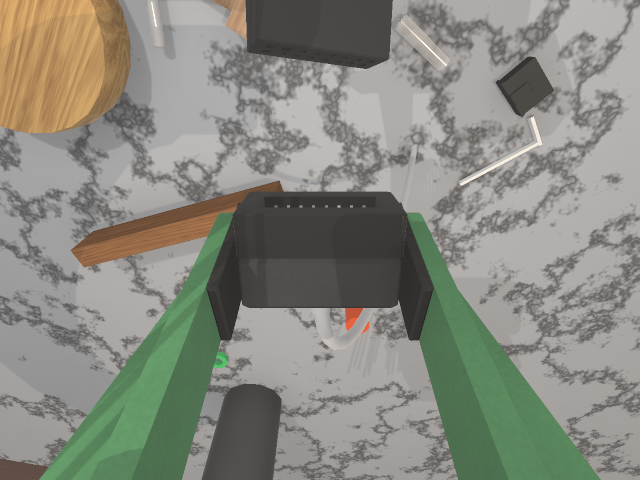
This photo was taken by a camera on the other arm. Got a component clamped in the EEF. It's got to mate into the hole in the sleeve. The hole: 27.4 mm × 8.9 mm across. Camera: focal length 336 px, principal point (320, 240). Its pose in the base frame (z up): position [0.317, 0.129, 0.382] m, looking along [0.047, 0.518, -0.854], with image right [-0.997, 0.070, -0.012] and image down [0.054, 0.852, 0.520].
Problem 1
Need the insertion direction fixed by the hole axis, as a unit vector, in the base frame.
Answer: [0.07, 0.99, 0.14]
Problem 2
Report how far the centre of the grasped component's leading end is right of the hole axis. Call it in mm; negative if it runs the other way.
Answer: 0
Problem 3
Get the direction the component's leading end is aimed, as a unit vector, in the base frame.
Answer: [0.08, 0.95, 0.30]
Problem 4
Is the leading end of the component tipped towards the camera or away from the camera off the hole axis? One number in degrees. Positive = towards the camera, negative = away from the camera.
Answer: 9.3
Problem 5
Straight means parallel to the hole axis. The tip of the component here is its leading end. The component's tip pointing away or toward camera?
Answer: toward
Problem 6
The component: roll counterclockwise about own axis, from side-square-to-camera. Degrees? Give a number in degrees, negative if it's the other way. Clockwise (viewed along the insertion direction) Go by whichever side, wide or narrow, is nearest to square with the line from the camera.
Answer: 23.8
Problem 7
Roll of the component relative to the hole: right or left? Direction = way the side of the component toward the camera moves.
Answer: right
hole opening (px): (319, 201)
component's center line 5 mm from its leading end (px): (320, 28)
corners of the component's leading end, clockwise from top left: (257, 39), (389, 60), (367, 69), (247, 53)
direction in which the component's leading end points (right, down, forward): [-0.02, 0.97, 0.24]
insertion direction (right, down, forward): [0.00, 0.92, 0.39]
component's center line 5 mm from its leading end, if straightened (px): (319, 27)
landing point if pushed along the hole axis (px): (319, 201)
